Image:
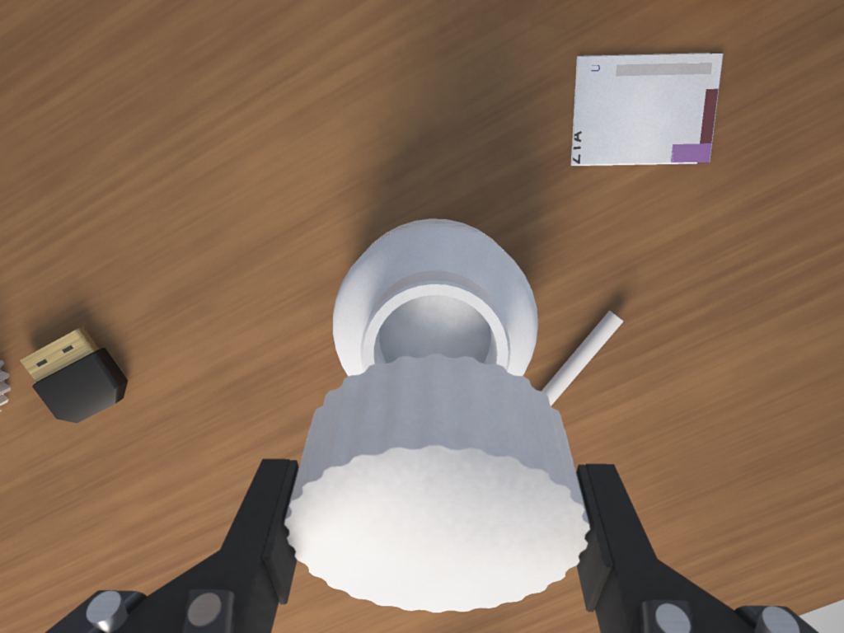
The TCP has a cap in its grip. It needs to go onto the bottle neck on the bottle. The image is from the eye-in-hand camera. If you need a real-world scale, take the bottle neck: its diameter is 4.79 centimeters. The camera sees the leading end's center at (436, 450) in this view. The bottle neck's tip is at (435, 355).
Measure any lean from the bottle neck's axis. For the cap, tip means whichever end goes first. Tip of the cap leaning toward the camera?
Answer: Yes
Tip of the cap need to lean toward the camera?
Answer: No
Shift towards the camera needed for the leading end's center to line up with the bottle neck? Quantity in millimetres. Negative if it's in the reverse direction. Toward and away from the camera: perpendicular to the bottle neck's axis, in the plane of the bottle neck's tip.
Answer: 2.6
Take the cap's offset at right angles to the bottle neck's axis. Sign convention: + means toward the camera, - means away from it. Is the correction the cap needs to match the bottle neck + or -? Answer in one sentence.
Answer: The correction is +.
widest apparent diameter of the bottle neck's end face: 145 px
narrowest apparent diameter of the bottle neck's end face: 136 px
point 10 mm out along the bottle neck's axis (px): (435, 366)
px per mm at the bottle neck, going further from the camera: 3.0
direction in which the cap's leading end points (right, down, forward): [0.03, -0.59, 0.80]
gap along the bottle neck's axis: 54.1 mm
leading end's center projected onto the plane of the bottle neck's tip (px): (435, 363)
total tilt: 21°
